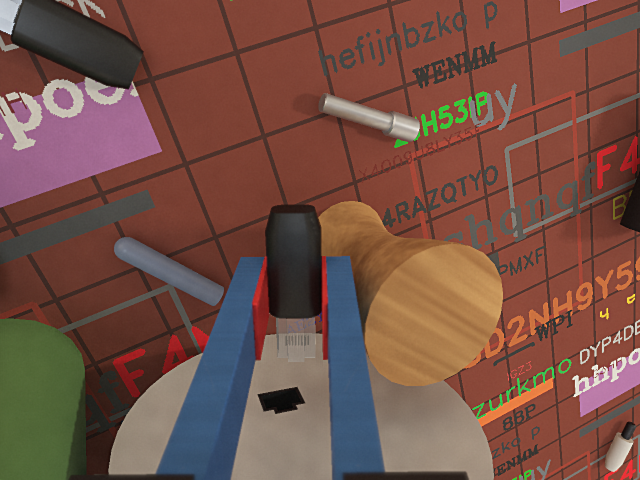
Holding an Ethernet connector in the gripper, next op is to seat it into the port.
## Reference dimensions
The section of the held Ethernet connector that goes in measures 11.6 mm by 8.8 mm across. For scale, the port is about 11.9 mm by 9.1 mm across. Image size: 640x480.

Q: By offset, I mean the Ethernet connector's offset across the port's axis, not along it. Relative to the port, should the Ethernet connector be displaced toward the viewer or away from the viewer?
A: Away from the viewer
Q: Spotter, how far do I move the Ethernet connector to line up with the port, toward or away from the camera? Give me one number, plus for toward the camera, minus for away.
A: -5.0 mm
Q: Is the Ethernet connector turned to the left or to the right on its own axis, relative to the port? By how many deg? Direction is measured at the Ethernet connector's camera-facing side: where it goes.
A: left, 19 deg
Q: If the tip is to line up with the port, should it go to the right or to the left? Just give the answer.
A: left
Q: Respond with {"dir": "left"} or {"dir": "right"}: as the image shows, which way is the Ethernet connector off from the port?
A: {"dir": "right"}
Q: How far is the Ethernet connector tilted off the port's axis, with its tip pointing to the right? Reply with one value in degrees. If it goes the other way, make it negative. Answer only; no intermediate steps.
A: 3
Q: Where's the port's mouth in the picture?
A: (281,398)
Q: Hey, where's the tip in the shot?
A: (296,352)
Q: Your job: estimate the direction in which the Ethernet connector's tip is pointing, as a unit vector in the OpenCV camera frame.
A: [0.01, 0.94, 0.34]
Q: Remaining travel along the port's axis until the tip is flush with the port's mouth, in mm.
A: 21.4 mm
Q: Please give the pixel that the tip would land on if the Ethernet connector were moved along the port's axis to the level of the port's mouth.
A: (295,408)
